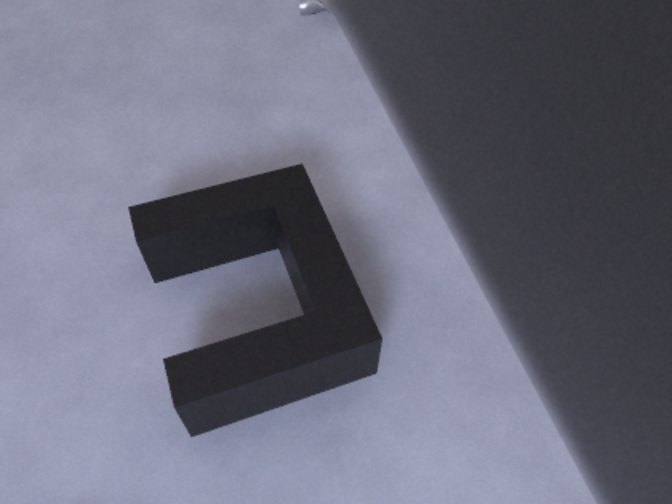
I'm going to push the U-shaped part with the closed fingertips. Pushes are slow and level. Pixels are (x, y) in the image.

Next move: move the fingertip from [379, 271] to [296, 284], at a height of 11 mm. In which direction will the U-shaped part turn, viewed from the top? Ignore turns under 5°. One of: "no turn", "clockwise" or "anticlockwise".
no turn
